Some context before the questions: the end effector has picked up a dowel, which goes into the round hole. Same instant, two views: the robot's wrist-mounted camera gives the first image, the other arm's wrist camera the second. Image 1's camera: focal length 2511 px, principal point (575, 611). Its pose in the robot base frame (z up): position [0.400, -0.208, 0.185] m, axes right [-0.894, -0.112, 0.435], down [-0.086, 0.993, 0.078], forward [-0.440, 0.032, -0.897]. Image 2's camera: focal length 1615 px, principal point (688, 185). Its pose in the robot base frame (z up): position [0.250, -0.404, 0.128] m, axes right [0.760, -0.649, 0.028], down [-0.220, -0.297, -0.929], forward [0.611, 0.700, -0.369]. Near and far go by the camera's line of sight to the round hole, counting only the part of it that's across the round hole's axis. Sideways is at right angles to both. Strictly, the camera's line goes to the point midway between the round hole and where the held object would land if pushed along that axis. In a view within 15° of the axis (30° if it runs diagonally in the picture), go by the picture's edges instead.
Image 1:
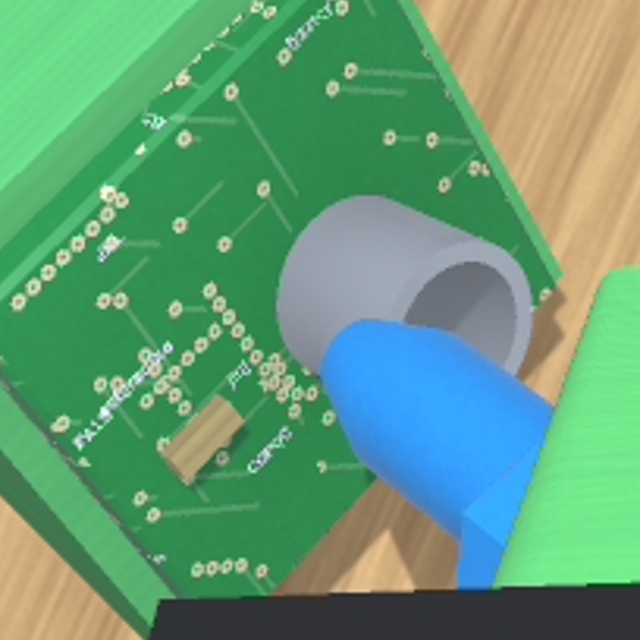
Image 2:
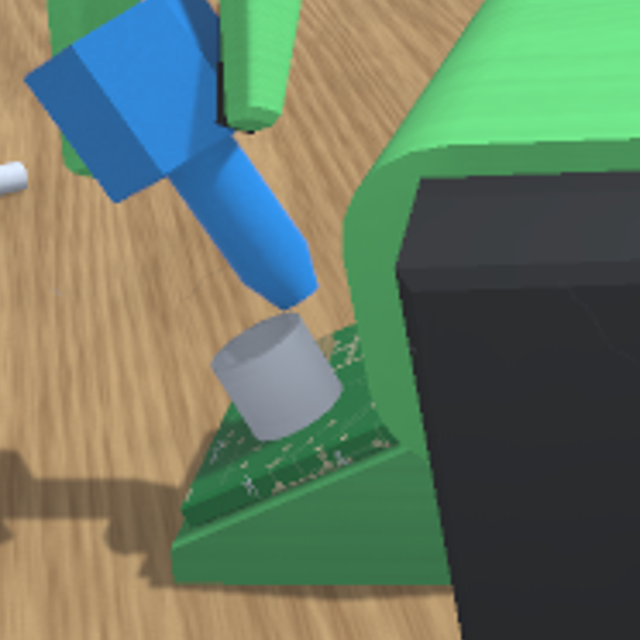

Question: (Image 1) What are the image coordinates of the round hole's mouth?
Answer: (458, 336)
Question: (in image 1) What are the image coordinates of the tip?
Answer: (357, 358)
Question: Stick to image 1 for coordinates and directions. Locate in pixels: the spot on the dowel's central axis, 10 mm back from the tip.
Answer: (449, 430)
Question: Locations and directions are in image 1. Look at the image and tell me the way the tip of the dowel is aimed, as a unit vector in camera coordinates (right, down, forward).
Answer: [-0.63, -0.51, 0.58]
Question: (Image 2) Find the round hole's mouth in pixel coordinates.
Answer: (255, 341)
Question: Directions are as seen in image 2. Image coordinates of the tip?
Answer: (300, 298)
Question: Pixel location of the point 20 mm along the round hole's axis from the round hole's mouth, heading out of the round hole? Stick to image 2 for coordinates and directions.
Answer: (177, 216)
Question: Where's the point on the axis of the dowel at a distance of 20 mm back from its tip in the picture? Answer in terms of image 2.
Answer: (215, 178)
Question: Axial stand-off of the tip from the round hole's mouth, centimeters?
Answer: 0.06 cm
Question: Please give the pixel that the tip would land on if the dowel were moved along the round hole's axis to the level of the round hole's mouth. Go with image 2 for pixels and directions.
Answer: (302, 302)
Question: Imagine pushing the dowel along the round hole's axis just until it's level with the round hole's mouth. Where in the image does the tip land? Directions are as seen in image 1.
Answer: (351, 355)
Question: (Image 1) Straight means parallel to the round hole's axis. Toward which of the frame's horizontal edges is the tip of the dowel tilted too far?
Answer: Toward the top edge
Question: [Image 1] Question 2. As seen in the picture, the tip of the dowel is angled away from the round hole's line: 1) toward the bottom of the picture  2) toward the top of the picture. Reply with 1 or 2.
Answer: 2
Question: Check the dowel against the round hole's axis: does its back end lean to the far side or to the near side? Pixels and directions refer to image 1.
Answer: far side
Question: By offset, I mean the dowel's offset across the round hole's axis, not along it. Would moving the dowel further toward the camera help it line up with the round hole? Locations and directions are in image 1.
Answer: No
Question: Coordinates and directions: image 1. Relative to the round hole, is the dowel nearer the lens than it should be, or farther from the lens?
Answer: Nearer
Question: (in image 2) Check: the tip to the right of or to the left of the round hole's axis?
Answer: right
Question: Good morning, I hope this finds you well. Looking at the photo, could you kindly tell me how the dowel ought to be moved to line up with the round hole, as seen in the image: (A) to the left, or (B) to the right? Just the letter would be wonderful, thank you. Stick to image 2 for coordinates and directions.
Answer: A
